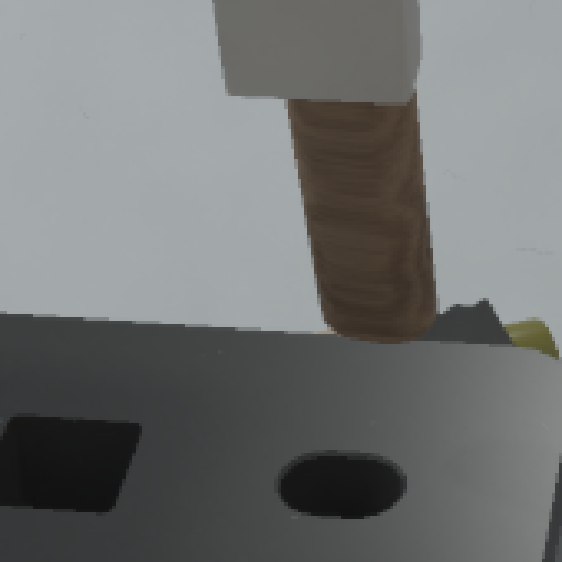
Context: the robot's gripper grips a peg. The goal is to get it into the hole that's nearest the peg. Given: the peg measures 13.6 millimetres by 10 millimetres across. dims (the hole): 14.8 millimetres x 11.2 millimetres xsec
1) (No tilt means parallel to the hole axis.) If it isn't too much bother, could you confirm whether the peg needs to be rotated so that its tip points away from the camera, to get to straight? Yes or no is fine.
No

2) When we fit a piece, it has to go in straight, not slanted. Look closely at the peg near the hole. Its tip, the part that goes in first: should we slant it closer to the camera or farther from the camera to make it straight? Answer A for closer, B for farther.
A

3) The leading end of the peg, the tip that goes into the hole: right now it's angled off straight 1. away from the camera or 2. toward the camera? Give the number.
1

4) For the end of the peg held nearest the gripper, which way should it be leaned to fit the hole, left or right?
right

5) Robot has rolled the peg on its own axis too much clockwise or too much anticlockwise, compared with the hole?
clockwise

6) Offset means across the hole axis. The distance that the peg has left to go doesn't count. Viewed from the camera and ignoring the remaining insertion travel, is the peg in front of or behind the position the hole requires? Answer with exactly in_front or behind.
behind

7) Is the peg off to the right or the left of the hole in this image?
The right
